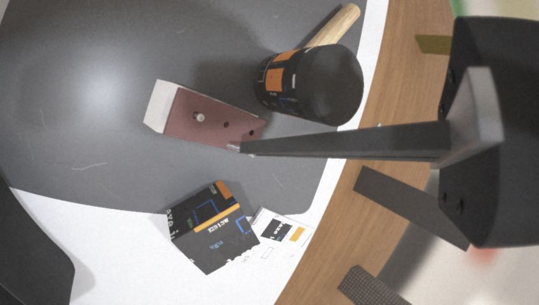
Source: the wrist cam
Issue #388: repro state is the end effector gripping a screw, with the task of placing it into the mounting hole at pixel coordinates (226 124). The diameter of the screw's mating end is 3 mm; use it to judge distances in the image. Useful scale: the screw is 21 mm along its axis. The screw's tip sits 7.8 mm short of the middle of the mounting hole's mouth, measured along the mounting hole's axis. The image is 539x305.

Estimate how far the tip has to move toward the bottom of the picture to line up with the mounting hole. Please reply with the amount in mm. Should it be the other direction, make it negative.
-12

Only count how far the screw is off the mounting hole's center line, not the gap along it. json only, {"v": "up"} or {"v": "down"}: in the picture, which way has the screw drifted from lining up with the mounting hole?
{"v": "down"}

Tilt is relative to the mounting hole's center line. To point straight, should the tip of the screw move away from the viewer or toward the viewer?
away

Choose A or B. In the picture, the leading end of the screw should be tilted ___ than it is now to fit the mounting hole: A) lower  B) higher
B

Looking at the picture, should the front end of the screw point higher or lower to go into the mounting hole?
higher
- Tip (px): (228, 145)
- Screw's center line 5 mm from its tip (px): (234, 147)
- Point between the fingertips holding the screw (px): (248, 149)
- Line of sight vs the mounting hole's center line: 35°
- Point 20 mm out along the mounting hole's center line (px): (243, 132)
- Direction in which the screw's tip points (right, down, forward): [-0.86, -0.27, 0.43]
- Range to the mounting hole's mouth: 14.0 cm
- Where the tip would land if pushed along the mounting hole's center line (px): (222, 142)
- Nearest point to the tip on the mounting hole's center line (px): (232, 127)
